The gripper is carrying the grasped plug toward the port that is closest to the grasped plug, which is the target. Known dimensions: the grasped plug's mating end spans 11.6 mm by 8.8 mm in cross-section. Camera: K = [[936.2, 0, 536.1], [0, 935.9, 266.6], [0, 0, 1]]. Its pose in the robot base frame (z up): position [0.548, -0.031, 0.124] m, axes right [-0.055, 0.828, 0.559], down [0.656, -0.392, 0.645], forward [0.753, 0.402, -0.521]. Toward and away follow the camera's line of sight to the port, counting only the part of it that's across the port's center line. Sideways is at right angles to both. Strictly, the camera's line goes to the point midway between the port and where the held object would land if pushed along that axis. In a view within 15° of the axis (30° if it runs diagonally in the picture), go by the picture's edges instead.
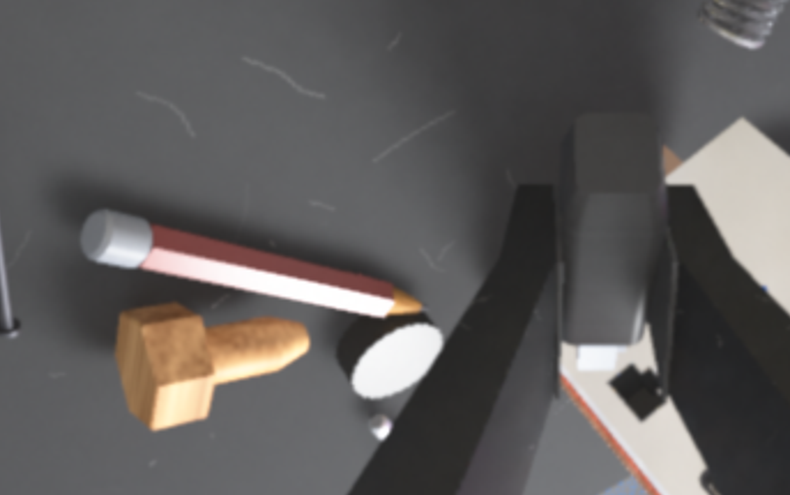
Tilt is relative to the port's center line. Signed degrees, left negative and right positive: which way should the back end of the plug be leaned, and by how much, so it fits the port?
-15.7°
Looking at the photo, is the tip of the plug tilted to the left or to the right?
To the left.
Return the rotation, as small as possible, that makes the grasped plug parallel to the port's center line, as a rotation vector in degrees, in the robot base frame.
[2, -6, 15]
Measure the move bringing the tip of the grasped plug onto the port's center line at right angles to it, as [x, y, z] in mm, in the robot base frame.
[-0.9, 2.2, 0.5]
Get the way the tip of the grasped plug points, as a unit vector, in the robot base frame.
[0.98, 0.14, -0.11]
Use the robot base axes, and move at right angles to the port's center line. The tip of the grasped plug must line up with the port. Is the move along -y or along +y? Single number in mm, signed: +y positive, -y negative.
2.2
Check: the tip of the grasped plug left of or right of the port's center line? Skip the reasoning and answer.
left
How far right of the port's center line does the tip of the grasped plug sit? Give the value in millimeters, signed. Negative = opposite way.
-2.4
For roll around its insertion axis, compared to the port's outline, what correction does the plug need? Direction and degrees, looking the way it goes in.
Counterclockwise 35.0°
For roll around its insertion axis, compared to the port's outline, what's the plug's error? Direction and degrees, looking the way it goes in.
Clockwise 35.0°
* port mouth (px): (636, 392)
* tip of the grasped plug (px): (594, 341)
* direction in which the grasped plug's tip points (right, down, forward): [0.00, 0.52, 0.85]
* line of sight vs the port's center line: 22.2°
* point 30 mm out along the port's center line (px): (607, 337)
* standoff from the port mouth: 31.3 mm
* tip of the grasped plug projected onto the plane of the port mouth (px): (626, 397)
